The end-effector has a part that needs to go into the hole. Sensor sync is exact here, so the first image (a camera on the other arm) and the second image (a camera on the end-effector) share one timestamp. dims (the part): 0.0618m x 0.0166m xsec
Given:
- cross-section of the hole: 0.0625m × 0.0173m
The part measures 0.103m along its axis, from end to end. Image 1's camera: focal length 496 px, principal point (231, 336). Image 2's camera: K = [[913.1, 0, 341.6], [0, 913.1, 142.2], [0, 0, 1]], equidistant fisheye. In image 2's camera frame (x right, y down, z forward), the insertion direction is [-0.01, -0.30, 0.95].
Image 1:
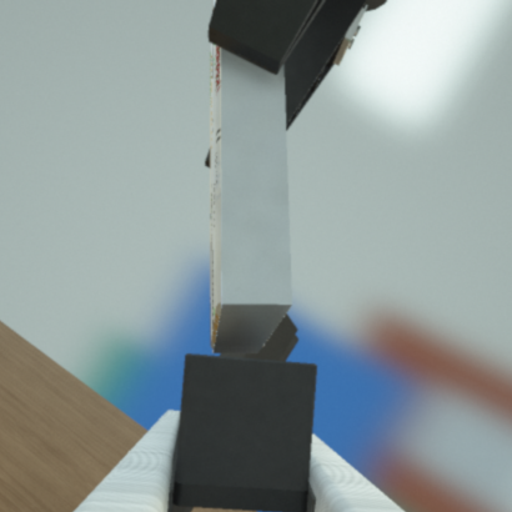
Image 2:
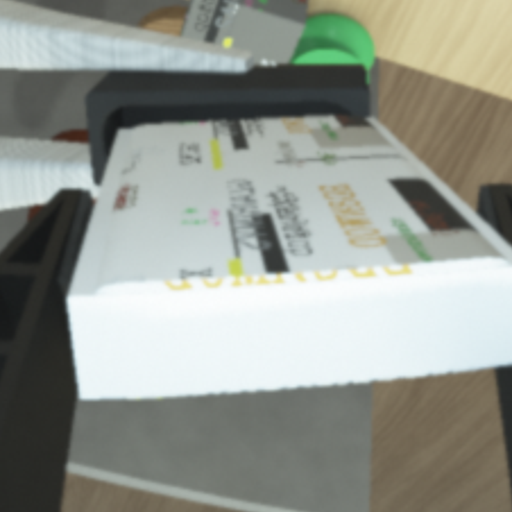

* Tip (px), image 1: (243, 334)
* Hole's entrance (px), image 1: (238, 357)
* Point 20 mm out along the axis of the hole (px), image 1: (244, 279)
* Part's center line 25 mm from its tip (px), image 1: (242, 246)
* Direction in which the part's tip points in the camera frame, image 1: [0.01, 0.98, -0.20]
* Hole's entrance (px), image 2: (226, 139)
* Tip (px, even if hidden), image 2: (250, 153)
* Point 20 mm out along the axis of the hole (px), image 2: (216, 165)
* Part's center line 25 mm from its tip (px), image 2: (259, 180)
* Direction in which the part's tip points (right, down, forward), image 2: [-0.17, -0.22, 0.96]
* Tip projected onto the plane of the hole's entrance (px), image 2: (252, 144)
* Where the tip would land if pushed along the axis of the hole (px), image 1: (241, 358)
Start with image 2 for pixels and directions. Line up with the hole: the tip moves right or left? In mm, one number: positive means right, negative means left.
-6.5
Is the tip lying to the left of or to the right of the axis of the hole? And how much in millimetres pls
6.5 mm right
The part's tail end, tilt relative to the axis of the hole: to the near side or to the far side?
Near side
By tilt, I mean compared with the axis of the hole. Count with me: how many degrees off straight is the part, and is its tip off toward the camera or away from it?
7 degrees, away from the camera.
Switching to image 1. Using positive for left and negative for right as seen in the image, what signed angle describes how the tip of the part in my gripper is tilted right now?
-5°
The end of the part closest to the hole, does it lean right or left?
It leans right.
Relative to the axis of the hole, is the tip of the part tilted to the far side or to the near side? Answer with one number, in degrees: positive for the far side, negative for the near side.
-9
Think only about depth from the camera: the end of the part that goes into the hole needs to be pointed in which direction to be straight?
Away from the camera
